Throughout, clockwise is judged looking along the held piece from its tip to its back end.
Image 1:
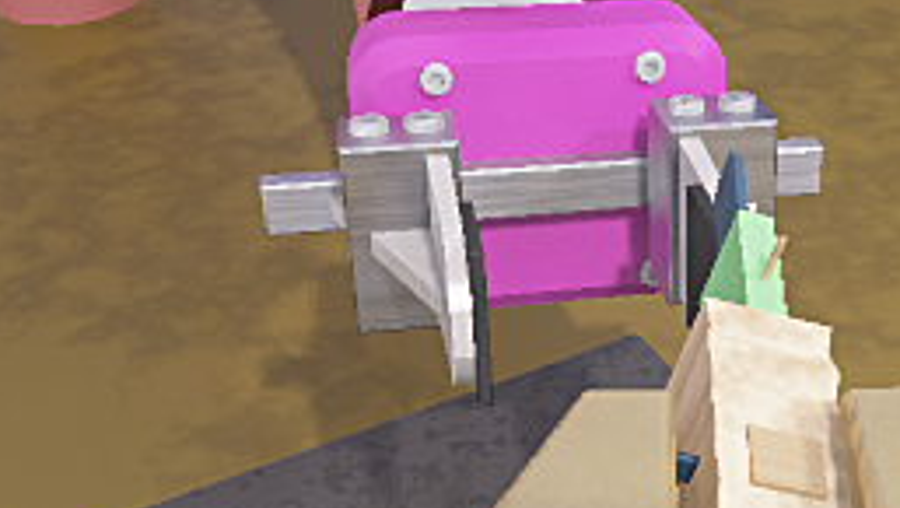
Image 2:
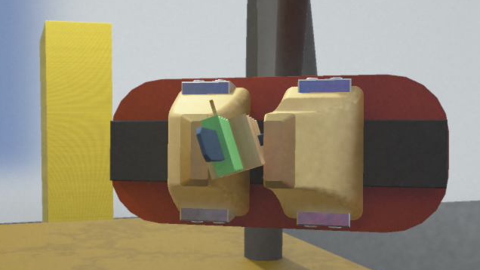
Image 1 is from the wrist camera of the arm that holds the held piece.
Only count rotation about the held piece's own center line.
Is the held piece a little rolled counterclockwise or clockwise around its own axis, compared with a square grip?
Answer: counterclockwise
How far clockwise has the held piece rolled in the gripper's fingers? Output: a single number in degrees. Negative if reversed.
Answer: -18
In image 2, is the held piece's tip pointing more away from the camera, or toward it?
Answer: toward
